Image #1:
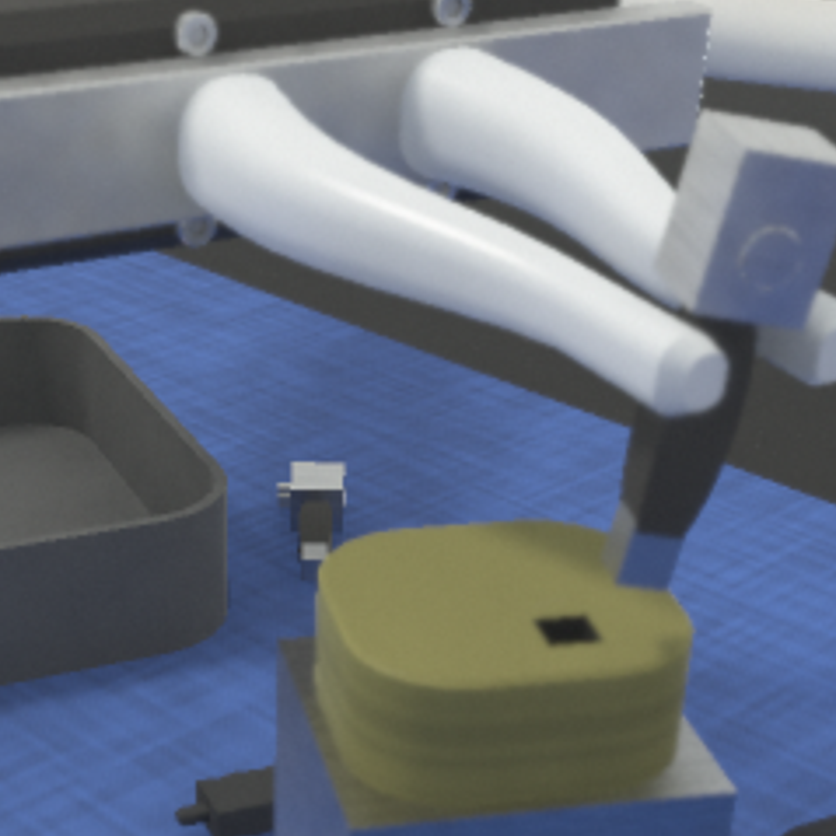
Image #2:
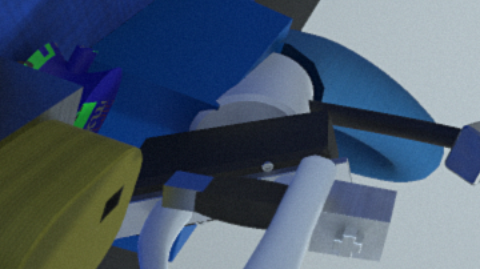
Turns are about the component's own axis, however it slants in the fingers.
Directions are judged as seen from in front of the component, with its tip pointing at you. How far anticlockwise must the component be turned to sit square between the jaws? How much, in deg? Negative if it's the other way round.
-20
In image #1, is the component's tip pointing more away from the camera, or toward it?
Away
